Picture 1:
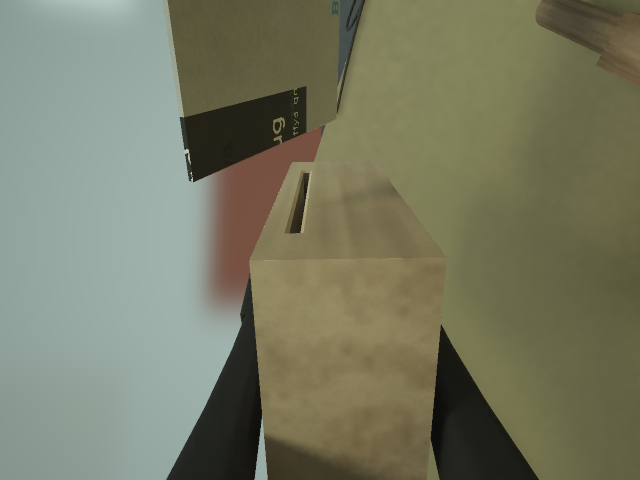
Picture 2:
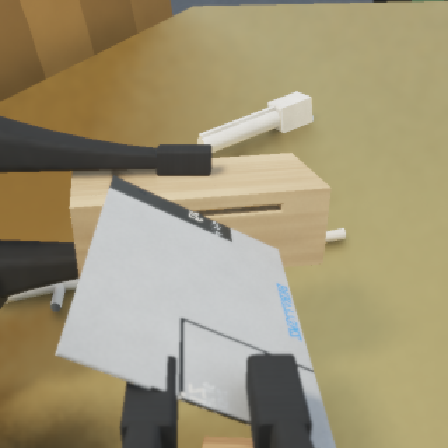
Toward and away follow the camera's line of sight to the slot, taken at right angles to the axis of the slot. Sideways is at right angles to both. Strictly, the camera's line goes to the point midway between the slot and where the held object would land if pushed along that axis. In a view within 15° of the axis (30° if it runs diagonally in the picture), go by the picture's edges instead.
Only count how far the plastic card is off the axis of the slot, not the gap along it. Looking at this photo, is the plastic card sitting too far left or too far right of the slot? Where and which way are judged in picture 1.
It's sitting too far left.
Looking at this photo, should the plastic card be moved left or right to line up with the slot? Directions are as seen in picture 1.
It should be moved right.
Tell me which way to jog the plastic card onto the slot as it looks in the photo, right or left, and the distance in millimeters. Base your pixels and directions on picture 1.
Right, 4.2 millimeters
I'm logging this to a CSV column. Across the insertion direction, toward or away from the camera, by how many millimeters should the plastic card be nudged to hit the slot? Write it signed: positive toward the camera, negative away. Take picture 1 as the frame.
-1.1
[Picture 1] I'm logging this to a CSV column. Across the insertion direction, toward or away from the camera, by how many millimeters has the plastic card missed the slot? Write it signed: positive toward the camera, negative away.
1.1
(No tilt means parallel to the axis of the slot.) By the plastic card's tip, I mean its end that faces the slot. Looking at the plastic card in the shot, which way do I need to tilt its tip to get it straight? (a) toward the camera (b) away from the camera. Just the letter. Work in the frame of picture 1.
a
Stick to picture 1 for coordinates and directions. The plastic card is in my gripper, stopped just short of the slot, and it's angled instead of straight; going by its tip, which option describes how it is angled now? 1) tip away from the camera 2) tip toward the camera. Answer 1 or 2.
1
